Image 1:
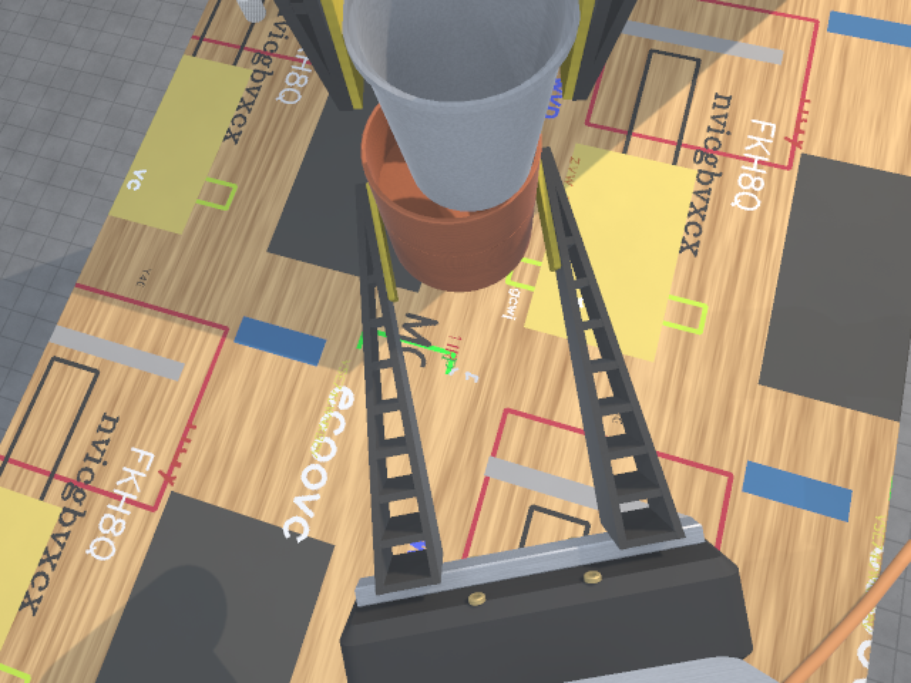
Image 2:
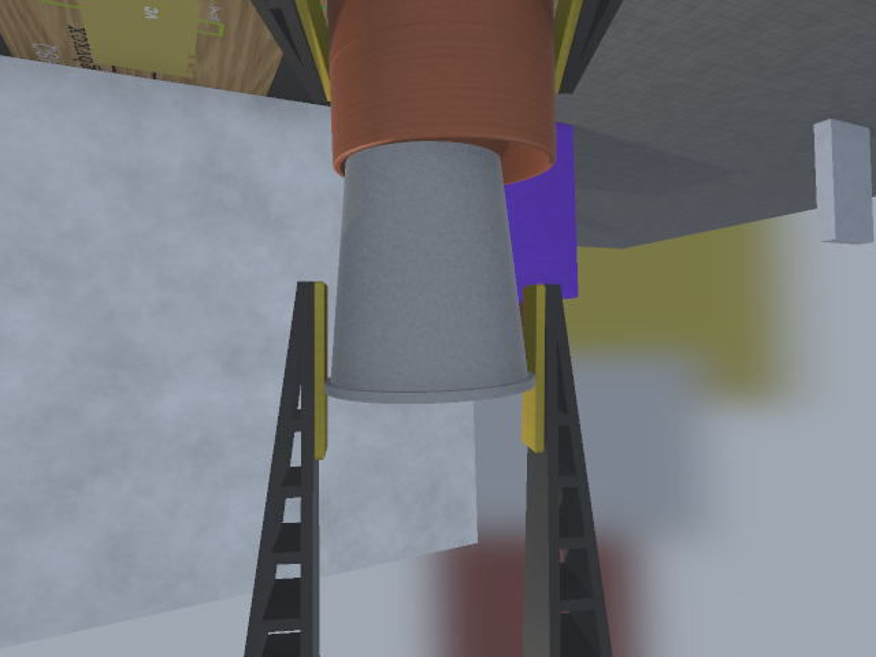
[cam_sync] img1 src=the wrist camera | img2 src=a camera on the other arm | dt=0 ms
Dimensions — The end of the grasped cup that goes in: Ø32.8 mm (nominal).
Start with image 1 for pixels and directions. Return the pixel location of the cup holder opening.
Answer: (450, 141)
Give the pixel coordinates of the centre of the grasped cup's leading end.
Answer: (470, 156)
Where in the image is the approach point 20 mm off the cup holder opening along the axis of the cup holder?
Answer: (443, 89)
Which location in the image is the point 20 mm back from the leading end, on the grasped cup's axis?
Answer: (466, 105)
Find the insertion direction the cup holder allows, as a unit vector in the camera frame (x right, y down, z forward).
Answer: [0.07, 0.29, 0.95]
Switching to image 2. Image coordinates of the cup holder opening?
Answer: (444, 169)
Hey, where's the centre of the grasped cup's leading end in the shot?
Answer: (423, 163)
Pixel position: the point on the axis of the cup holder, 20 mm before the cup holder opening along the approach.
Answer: (446, 258)
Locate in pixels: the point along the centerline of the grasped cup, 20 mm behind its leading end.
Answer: (426, 257)
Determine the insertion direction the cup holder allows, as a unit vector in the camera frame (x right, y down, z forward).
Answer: [-0.03, -1.00, -0.04]
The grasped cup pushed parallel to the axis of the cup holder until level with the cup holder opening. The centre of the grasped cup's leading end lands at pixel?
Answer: (423, 163)
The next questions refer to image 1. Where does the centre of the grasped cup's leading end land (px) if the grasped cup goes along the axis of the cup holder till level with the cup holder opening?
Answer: (470, 157)
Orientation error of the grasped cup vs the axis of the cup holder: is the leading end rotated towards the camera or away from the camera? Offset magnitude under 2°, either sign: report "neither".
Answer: neither
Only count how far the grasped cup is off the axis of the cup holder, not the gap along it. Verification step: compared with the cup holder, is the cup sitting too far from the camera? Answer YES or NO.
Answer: NO
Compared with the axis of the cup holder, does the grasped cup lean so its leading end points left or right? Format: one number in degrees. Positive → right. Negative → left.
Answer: 0.0
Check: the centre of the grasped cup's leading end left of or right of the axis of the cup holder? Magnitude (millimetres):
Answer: 5 mm right
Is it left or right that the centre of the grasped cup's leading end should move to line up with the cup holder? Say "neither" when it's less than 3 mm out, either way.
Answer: Left
